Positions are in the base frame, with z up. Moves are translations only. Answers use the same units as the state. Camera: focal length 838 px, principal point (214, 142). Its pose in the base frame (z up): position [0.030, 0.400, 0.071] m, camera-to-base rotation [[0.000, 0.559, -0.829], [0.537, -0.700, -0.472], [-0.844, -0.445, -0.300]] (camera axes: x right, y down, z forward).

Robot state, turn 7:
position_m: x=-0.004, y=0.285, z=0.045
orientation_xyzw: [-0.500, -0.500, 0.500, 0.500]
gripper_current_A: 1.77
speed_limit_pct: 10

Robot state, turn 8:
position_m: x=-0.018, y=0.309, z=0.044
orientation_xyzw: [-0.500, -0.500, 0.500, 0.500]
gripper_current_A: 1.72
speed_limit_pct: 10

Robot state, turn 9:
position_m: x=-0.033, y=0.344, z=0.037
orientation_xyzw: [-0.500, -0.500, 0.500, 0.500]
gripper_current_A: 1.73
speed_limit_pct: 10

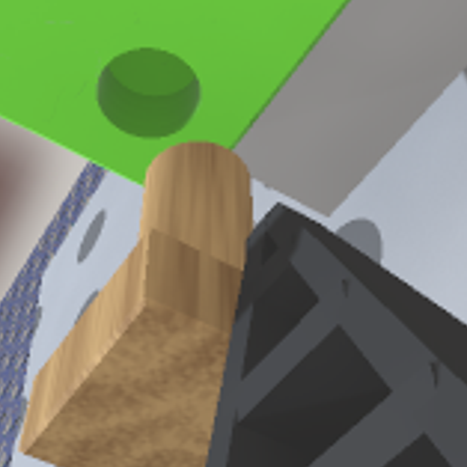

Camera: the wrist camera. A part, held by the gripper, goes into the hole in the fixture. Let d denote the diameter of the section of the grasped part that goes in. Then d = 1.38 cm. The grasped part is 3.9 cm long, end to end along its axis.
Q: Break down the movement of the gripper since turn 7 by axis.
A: x=-0.029, y=0.059, z=-0.008

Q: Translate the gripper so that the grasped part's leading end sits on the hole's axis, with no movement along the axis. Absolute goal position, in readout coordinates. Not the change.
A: x=-0.033, y=0.344, z=0.045
